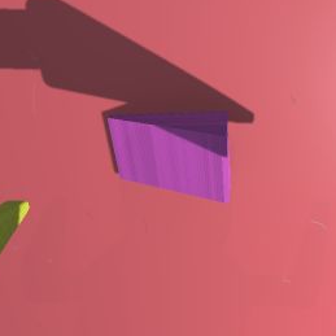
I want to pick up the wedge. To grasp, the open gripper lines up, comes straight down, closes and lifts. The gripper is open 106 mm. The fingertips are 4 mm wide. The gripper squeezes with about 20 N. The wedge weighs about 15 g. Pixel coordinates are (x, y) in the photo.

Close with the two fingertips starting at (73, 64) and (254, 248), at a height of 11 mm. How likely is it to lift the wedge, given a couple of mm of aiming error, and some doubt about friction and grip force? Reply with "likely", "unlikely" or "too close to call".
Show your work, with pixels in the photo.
Way in: clear.
The fingers overlap it by 6 mm from their tips.
They meet a corner or a slope.
That's too steep for friction to hold.
Answer: unlikely
